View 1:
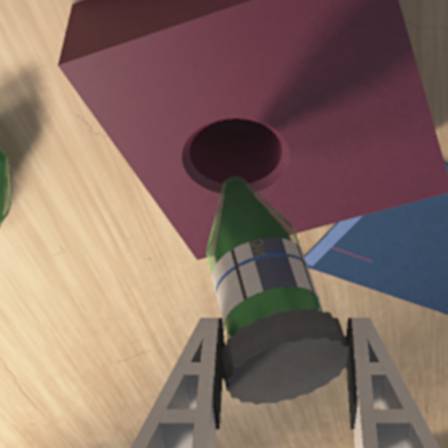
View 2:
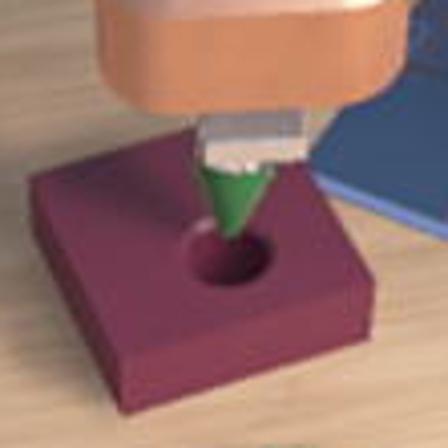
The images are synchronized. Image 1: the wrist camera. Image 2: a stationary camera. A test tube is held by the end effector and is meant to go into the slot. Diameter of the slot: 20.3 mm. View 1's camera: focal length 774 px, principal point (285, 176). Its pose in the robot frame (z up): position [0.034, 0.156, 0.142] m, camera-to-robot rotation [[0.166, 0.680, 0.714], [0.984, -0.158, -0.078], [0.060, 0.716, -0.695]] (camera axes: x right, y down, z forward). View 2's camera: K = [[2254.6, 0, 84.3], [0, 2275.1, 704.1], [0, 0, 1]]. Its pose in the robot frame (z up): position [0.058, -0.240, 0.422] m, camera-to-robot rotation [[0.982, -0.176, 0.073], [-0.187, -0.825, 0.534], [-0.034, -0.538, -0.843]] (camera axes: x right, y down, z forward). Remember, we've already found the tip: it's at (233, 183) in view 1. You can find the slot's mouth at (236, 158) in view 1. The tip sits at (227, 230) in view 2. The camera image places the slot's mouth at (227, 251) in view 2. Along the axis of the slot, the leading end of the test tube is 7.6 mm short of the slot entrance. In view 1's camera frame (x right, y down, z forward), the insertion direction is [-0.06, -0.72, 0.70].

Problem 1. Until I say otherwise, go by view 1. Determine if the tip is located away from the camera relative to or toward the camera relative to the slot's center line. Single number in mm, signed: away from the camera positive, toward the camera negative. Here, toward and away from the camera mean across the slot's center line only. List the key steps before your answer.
View 1: tip at (233, 183), slot at (236, 158)
View 2: tip at (227, 230), slot at (227, 251)
Let g be the gap along the axis, d the offset away from view 1's camera, and s the offset to the right in view 1
s ≈ -0.6 mm
In view 1 it looks 5.3 mm out along the axis: 0.7 g + 0.71 d = 5.3
In view 2 it looks 0.0 mm across the axis (right is positive): 1.0 d - 0.04 s = 0.0
Solving: g = 7.6 mm, d = 0.0 mm
So: 0.0

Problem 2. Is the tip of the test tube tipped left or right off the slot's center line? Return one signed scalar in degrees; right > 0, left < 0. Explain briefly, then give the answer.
Tip at (233, 183)
30 mm back along its center line: (269, 303)
If it were straight, that would be at (236, 301)
The difference has a component of 33.2 px right
At about 5.41 px/mm, that's 33.2 / 5.41 = 6.1 mm
Its tail end leans asin(6.1 / 30) = 12° that way, so its tip points left
So: -12

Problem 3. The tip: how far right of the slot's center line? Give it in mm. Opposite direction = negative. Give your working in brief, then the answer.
Tip at (233, 183), slot at (236, 158)
Gap along the axis ≈ 7.6 mm
Pushed straight in, it lands at (233, 158)
Its miss has a component of 2.8 px left
Scale that way ≈ 4.61 px/mm
Offset = 2.8 / 4.61 = 0.6 mm
So: -0.6

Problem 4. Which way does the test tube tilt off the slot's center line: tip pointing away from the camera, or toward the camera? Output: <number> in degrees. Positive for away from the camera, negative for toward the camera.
-4
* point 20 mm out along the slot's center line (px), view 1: (237, 228)
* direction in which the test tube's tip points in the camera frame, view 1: [-0.26, -0.74, 0.62]
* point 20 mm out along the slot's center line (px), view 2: (228, 190)
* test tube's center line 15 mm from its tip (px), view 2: (232, 175)
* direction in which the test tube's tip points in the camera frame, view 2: [-0.03, 0.70, 0.72]
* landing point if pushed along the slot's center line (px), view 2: (227, 253)
